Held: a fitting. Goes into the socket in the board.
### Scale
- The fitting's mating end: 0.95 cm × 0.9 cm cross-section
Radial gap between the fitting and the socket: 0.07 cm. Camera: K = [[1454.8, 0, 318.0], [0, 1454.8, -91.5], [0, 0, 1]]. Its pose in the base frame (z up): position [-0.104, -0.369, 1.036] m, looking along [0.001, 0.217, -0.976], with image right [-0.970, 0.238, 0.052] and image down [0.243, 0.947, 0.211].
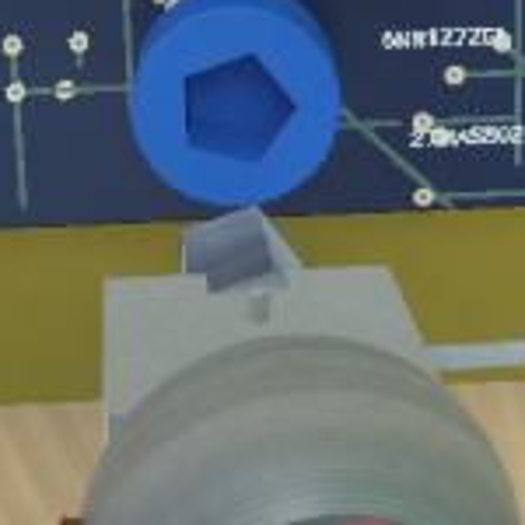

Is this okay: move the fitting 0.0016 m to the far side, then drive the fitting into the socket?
No. That move goes the wrong way. Swing the fitting's back end 6° left, pivoting on its leading end. Twist it 3° counterclockwise, as seen from its back end. Shift the fitting 0.0016 m to the near side. Then guide it straight in.

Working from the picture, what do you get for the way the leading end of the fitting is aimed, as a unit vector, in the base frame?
[0.11, -0.03, -0.99]

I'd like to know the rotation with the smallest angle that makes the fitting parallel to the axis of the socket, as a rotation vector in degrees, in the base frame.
[2, 6, 0]

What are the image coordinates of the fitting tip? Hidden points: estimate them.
(233, 262)

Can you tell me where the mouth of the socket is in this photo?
(235, 109)

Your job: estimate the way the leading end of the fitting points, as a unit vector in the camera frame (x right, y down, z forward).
[-0.16, -0.21, 0.96]

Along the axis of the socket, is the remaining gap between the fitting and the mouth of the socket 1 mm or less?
no

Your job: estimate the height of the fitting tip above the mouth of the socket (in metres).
0.0288

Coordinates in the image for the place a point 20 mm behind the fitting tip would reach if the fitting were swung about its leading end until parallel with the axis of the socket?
(232, 408)
